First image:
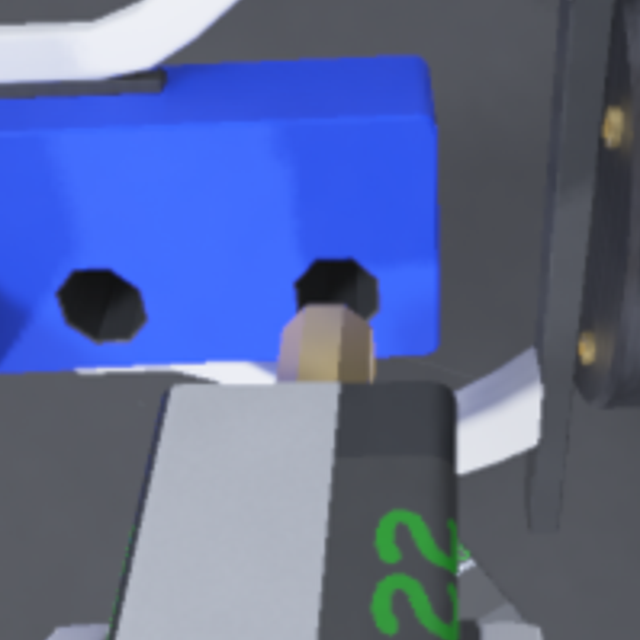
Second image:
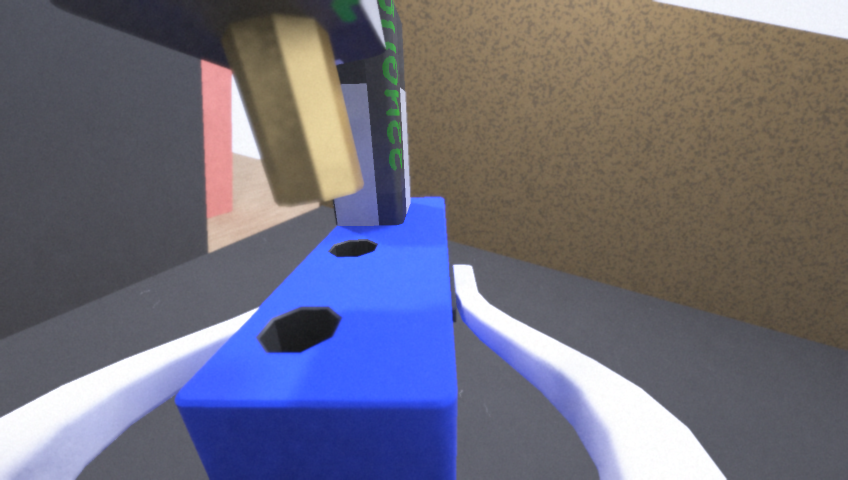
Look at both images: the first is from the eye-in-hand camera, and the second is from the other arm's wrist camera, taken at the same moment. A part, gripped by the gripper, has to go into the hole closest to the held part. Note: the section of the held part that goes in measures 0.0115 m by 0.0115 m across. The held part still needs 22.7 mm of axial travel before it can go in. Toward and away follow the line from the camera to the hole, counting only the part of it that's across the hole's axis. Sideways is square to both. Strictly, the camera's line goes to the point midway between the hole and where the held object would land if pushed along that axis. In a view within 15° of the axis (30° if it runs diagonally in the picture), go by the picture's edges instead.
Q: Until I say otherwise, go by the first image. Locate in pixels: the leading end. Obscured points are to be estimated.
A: (329, 338)
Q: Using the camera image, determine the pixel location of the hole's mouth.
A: (337, 297)
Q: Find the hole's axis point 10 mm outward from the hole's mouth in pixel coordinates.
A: (336, 333)
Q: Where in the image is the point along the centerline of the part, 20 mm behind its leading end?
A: (318, 452)
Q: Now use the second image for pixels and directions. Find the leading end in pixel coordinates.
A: (322, 196)
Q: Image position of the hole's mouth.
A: (300, 326)
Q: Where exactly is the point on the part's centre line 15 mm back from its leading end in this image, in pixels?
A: (290, 83)
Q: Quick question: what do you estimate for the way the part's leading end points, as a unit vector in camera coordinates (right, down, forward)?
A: [0.17, 0.94, 0.30]
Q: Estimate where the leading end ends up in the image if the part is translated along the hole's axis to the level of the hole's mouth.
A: (342, 326)
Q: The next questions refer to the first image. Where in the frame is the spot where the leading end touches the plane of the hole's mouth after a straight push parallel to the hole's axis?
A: (333, 252)
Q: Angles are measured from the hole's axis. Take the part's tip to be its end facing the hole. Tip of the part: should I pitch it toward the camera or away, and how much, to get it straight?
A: Away, 9°
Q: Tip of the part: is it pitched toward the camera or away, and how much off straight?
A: Toward, 9°
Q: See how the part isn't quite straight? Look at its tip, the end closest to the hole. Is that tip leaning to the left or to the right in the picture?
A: Right
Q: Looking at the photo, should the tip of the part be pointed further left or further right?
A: It should be pointed further left.
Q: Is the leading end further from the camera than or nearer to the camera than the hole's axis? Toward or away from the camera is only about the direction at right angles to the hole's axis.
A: nearer
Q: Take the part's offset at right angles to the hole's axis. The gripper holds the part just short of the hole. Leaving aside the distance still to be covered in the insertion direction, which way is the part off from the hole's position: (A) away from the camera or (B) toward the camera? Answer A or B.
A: B
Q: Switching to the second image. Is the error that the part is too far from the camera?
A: No
